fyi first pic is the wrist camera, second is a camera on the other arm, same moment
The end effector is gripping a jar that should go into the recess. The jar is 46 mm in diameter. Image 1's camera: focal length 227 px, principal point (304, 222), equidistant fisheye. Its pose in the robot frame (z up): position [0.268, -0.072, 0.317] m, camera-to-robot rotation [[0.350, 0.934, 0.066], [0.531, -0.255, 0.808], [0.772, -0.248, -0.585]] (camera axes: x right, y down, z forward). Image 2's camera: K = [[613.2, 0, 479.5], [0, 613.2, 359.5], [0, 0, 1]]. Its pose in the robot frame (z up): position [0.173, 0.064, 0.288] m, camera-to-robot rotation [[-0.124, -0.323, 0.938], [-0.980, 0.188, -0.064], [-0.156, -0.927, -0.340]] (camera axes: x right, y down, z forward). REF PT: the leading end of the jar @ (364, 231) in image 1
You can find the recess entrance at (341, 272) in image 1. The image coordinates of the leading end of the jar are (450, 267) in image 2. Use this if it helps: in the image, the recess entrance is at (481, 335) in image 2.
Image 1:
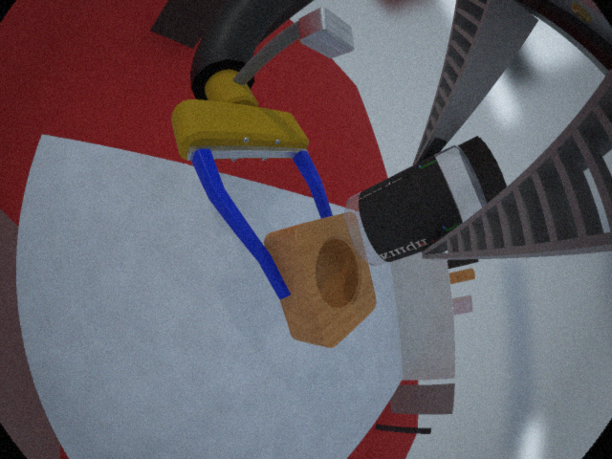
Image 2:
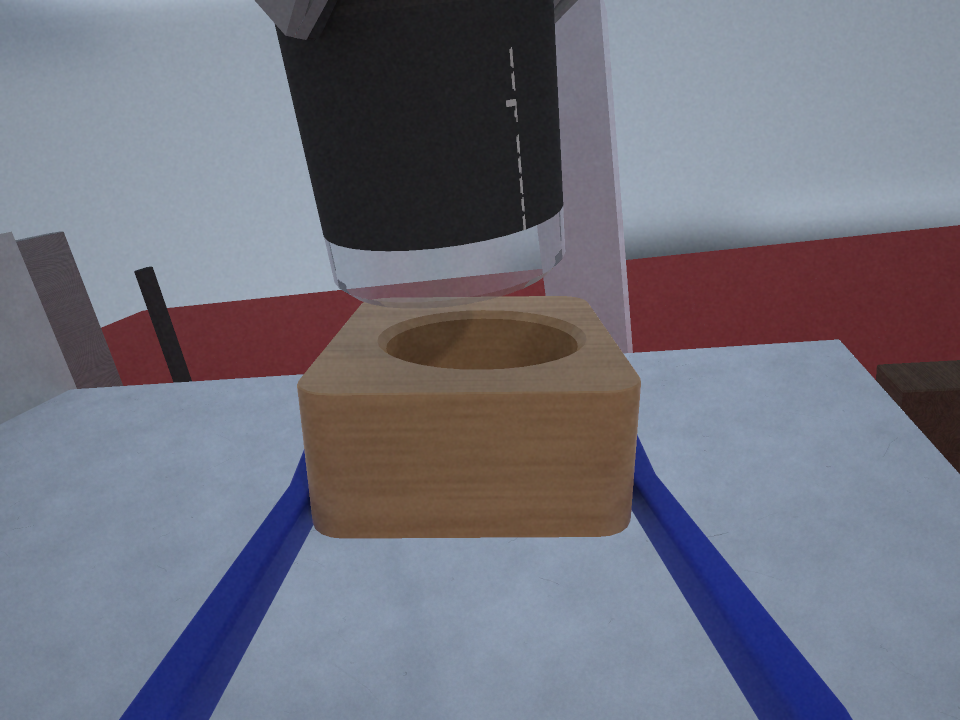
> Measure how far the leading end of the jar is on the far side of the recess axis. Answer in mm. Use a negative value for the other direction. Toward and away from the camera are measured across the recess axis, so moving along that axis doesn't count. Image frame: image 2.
-23.6
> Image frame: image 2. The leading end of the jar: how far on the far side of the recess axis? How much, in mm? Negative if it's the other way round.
-23.6
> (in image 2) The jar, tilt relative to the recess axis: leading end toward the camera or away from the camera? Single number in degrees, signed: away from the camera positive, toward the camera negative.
+8
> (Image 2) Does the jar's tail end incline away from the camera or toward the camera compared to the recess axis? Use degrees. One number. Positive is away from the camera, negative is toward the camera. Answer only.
-8
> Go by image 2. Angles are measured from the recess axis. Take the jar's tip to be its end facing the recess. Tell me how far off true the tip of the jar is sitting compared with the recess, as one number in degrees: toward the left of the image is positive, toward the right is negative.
-6°
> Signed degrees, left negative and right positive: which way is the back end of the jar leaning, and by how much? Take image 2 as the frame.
-6°
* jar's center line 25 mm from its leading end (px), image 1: (399, 216)
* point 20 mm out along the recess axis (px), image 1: (367, 270)
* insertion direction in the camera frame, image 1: [-0.69, 0.20, 0.70]
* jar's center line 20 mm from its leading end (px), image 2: (436, 165)
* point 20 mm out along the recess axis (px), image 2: (480, 254)
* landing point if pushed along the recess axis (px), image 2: (453, 366)
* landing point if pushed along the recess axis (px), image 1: (338, 237)
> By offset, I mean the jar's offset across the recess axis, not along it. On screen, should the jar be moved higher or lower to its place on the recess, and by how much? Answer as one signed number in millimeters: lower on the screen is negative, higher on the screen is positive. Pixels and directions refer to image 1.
-24.4 mm
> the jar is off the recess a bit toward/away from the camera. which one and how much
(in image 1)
away, 1.3 mm
